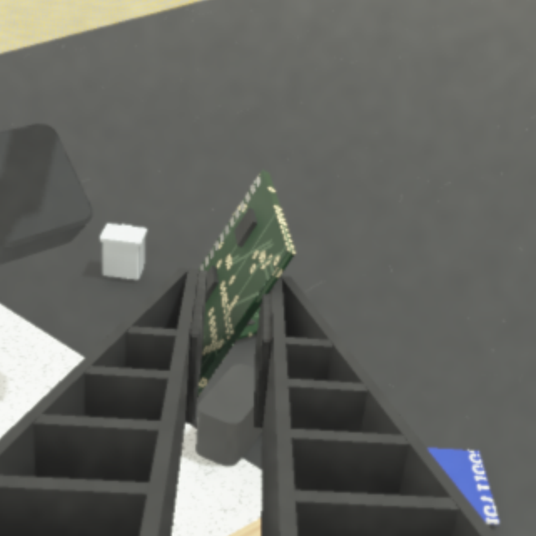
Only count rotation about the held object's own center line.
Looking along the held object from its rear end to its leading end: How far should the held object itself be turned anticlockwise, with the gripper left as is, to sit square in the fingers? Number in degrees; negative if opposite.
27

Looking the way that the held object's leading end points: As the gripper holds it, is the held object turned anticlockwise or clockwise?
Clockwise

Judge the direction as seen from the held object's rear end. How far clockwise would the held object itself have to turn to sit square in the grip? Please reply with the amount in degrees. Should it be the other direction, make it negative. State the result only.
-27

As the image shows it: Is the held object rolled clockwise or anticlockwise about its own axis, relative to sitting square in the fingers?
Clockwise
